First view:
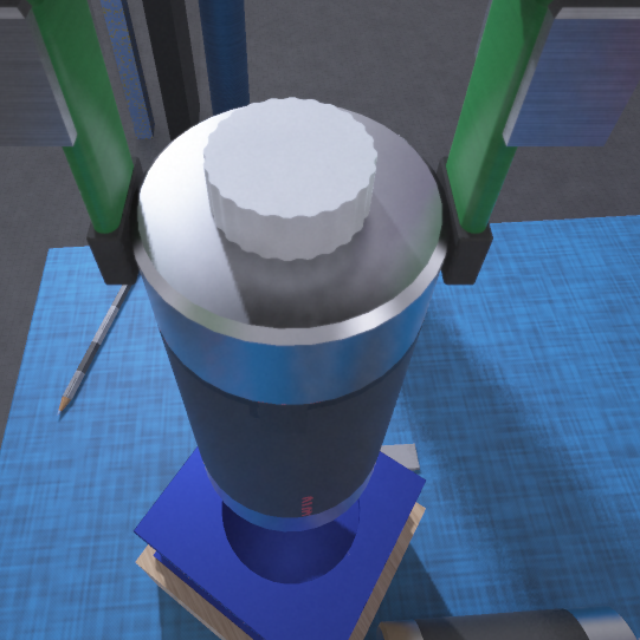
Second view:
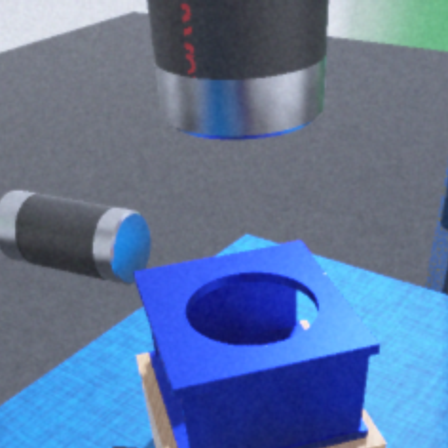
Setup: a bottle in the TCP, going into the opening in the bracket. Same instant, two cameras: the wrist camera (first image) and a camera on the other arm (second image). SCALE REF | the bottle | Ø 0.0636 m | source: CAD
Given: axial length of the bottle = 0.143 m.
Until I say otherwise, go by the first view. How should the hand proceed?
It's lined up and straight, so guide it straight in.
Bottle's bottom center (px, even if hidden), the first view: [289, 437]
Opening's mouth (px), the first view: [290, 504]
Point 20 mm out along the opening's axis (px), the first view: [290, 491]
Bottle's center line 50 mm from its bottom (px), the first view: [289, 376]
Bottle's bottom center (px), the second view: [242, 112]
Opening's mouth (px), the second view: [251, 306]
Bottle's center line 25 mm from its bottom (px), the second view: [239, 36]
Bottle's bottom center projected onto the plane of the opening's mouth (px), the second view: [250, 306]
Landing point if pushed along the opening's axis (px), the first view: [289, 504]
